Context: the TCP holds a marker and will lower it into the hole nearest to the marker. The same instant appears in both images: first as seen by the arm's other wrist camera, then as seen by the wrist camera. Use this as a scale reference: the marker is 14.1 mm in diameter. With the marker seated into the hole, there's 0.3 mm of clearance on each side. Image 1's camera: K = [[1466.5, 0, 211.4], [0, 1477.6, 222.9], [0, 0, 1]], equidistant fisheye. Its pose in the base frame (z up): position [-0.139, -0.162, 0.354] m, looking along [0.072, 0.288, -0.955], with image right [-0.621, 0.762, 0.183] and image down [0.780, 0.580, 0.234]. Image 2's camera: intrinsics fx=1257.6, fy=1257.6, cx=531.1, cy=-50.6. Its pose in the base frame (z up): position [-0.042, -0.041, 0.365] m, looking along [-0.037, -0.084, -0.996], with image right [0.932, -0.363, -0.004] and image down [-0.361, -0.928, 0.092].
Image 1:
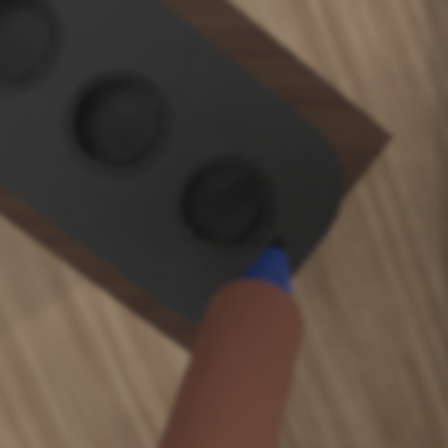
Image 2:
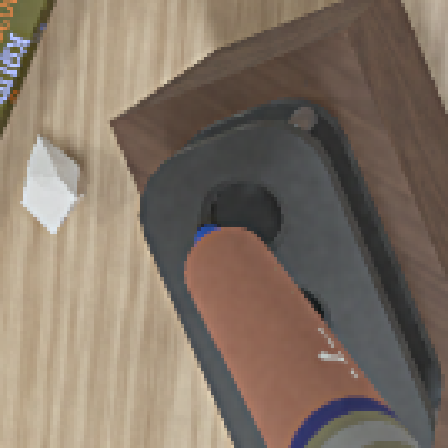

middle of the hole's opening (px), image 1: (225, 207)
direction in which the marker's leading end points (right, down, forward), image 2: [-0.41, -0.07, 0.91]
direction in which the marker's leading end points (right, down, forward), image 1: [0.17, -0.44, 0.88]
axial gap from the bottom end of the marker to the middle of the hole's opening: 17.0 mm
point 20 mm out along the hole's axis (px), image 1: (250, 237)
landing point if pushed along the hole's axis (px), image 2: (224, 200)
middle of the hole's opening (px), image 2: (243, 220)
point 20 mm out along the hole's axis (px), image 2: (218, 253)
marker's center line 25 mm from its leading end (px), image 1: (255, 321)
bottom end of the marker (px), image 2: (201, 227)
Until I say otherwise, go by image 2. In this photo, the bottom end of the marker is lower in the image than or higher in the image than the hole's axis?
higher
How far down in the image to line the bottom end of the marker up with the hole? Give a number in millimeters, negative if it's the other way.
3.9
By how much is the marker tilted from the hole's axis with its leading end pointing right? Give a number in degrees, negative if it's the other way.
-24
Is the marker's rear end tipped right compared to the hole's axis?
yes
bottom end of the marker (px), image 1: (279, 240)
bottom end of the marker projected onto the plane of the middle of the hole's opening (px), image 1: (256, 215)
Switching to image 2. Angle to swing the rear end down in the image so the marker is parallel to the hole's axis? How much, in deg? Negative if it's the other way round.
1
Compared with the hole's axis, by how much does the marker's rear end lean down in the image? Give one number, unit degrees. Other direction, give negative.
-1
